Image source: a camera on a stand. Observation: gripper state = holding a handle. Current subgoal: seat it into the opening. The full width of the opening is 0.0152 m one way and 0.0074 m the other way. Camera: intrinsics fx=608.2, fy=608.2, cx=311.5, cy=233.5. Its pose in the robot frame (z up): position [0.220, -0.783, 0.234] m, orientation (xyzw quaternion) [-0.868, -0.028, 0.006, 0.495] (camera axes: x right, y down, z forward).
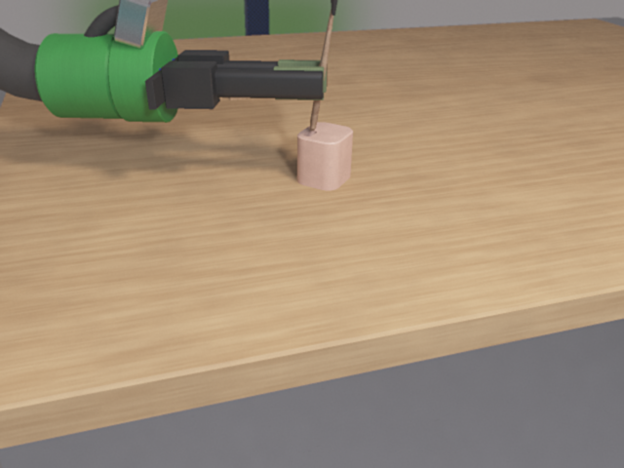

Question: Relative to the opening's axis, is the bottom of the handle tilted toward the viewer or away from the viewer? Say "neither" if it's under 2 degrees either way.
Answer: Away
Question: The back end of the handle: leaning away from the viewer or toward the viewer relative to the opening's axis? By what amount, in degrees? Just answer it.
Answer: Toward, 8 degrees
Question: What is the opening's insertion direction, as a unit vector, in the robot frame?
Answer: [0.00, 0.00, -1.00]
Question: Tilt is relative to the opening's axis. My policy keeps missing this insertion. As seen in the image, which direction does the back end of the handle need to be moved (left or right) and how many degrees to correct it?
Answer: Left, 8 degrees
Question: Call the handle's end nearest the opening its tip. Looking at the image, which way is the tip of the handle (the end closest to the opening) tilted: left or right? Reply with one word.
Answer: left
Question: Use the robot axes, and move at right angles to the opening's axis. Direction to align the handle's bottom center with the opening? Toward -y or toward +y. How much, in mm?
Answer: Unclear from this view: probably between 10 mm -y and 0 mm. A closer look or another angle would help.
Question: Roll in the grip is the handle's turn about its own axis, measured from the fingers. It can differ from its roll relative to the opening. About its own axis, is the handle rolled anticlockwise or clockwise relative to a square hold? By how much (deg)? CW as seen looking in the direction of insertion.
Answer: Unclear from this view: somewhere between 2 degrees clockwise and 28 degrees anticlockwise. A closer look or another angle would help.
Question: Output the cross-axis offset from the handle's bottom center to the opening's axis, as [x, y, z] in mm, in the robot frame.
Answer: [-1.4, -3.0, 0.0]
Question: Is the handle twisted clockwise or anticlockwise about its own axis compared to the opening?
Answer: Anticlockwise
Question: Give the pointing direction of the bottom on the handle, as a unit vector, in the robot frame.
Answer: [-0.14, 0.14, -0.98]
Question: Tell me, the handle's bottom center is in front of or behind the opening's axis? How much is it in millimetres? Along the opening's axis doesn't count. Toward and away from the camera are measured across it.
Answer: Hard to tell from this view: probably between 2 mm in front and 8 mm behind. A closer look or another angle would help.
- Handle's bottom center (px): (312, 128)
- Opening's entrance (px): (310, 133)
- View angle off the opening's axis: 69 degrees
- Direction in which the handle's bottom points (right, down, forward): [-0.15, 0.77, 0.62]
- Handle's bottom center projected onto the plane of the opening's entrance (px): (312, 132)
